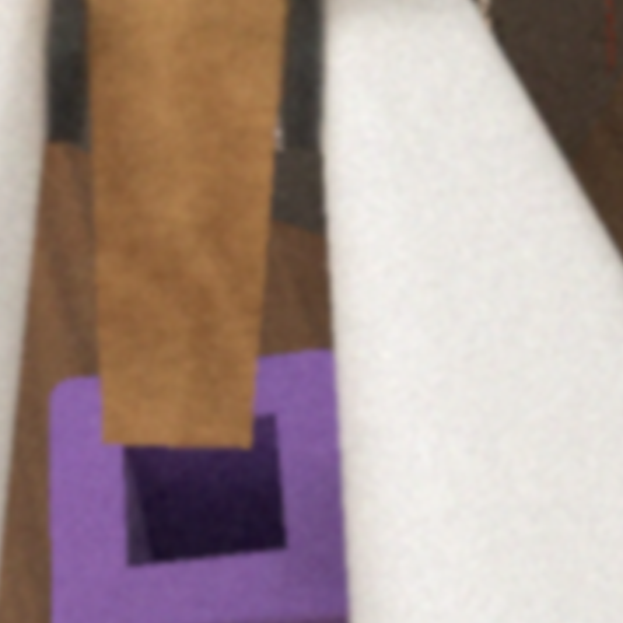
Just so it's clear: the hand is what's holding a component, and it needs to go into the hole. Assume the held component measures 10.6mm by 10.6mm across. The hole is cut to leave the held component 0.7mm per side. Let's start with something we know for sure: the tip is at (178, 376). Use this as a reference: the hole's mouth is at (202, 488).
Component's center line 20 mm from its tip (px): (181, 243)
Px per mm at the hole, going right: 13.3
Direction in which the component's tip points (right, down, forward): [-0.01, 0.62, 0.79]
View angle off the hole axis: 34 deg
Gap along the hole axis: 13.4 mm
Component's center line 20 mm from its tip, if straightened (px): (140, 200)
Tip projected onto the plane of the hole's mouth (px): (200, 481)
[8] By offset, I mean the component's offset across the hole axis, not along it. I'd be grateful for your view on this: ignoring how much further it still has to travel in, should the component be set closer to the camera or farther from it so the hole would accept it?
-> closer
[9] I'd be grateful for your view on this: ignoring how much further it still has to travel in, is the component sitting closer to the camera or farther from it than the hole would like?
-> farther
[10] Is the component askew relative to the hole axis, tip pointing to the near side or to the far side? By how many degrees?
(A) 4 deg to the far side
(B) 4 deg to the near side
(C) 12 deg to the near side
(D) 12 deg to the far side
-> D
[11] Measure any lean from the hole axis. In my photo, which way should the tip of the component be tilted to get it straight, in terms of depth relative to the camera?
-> Toward the camera
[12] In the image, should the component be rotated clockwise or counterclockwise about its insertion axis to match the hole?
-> counterclockwise
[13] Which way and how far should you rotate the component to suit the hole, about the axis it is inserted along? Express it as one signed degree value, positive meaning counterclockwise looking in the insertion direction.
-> +5°
